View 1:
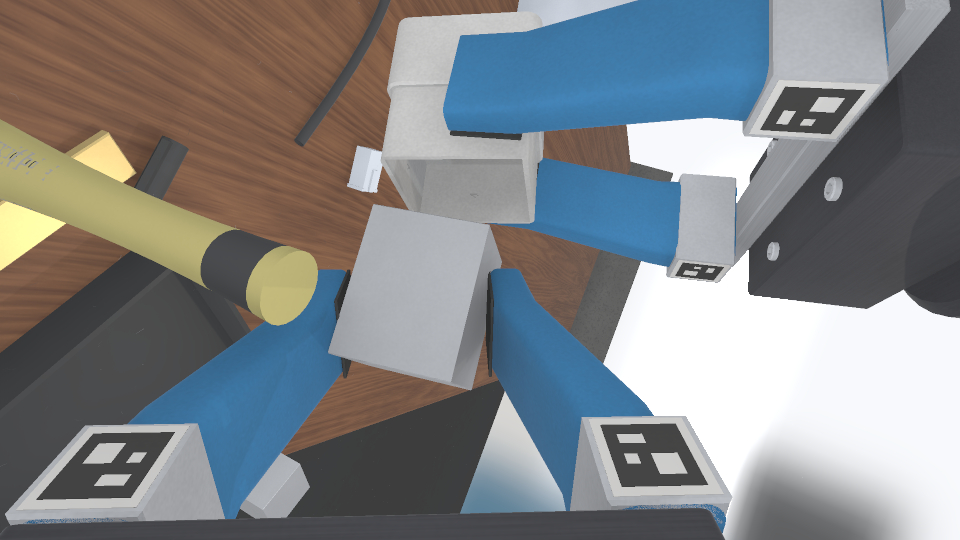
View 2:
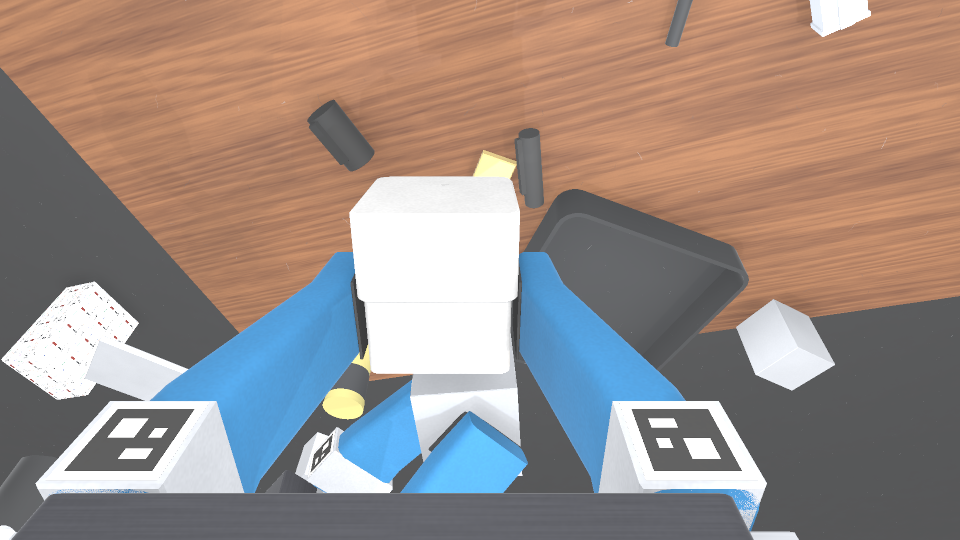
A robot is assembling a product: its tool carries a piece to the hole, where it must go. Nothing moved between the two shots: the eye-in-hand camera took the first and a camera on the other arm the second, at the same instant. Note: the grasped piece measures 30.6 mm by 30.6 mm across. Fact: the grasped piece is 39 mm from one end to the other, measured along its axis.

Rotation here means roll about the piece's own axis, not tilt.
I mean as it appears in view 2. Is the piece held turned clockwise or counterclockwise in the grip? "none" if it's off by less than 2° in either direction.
clockwise

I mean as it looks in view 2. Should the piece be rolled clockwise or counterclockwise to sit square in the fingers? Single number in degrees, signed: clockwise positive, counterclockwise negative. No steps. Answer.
-10

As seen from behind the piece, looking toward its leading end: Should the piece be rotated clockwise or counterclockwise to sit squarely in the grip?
clockwise

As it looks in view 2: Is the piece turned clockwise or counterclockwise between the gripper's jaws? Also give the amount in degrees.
clockwise, 10°
